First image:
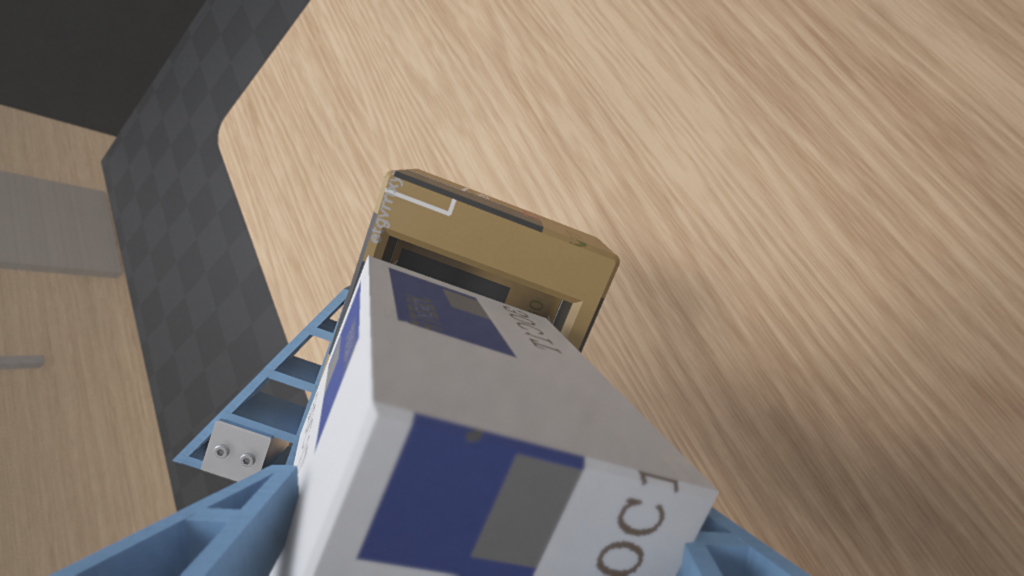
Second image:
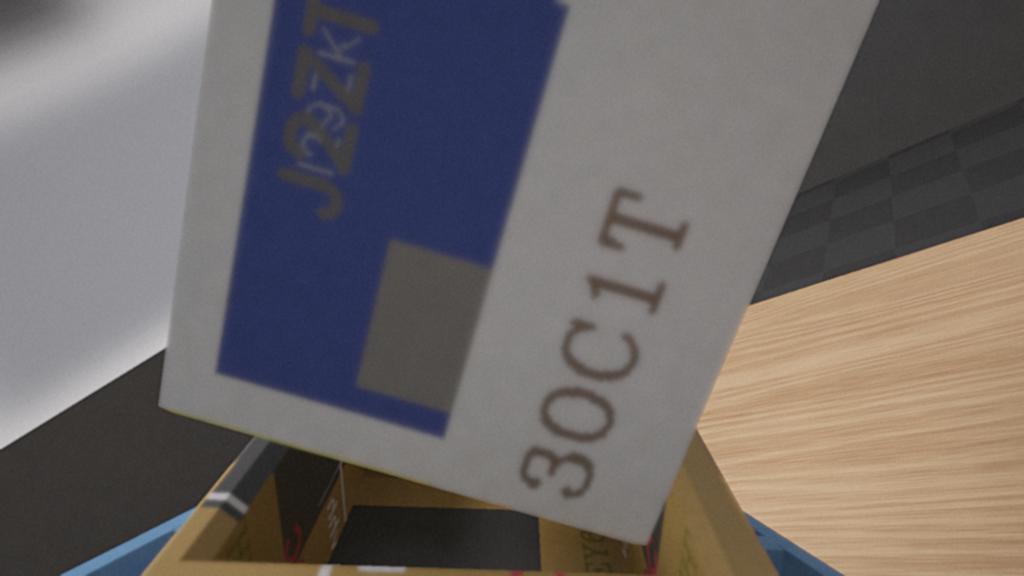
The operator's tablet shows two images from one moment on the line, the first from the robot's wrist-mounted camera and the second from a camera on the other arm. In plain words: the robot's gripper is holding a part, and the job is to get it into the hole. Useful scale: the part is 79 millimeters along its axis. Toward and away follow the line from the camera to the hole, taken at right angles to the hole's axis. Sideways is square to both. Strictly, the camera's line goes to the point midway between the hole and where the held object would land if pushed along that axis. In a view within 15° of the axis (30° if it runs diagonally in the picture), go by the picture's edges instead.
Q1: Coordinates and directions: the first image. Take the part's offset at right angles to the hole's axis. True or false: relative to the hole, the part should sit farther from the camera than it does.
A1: False
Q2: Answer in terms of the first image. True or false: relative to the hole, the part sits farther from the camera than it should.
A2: True
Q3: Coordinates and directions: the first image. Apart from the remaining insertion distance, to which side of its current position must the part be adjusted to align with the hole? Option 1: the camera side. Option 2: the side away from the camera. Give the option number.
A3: 1
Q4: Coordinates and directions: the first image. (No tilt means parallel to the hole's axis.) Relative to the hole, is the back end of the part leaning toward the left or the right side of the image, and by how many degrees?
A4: Toward the right side, 15 degrees
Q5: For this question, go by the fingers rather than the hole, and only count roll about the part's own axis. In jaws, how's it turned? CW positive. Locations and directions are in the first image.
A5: +21°
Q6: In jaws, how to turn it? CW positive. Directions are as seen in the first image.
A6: -21°
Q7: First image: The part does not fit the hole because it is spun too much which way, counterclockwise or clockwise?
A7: clockwise
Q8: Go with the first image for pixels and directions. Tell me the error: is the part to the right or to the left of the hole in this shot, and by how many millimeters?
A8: To the left, 4 millimeters
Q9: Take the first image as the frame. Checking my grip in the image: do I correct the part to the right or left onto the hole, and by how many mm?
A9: Right, 4 mm
